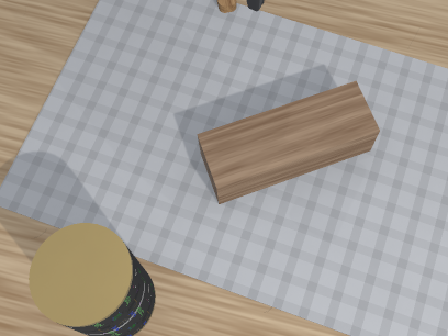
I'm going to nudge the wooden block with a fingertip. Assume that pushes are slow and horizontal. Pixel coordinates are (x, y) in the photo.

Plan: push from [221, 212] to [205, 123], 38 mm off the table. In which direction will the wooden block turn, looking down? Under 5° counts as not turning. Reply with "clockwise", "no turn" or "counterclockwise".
clockwise
